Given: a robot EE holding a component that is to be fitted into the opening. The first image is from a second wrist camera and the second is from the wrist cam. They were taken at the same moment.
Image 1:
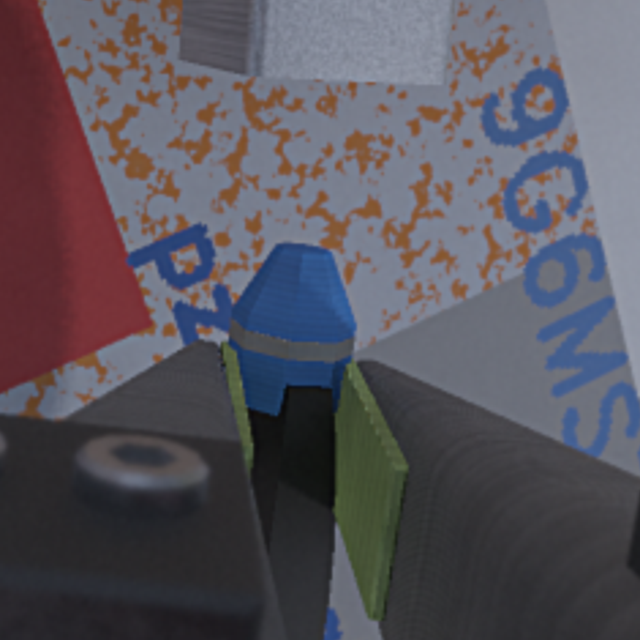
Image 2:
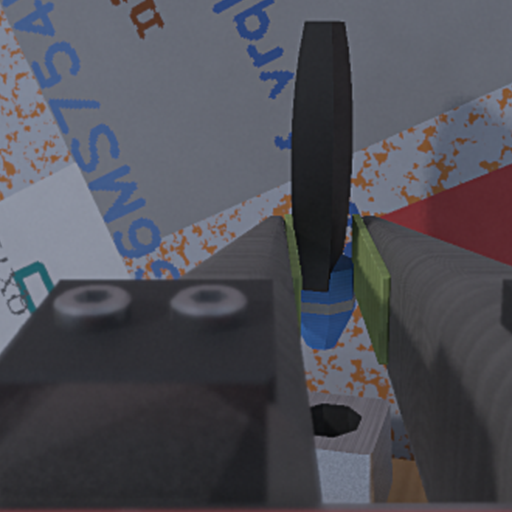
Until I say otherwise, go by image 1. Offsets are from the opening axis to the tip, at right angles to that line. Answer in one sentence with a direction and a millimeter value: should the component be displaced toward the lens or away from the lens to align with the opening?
It should be displaced 4 mm away from the lens.

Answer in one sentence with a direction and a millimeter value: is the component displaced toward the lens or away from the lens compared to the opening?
It is displaced 4 mm toward the lens.

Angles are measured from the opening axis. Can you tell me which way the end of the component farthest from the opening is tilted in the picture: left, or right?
Left
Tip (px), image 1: (304, 248)
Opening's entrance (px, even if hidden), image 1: (306, 71)
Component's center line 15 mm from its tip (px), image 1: (282, 401)
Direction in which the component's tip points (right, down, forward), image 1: [0.12, -0.98, -0.17]
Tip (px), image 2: (321, 343)
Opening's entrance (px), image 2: (327, 419)
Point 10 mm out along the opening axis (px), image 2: (325, 367)
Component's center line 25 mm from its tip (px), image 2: (323, 202)
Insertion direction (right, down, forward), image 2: [0.06, 0.99, 0.15]
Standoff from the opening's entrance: 16 mm
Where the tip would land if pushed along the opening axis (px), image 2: (325, 431)
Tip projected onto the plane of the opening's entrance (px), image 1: (319, 75)
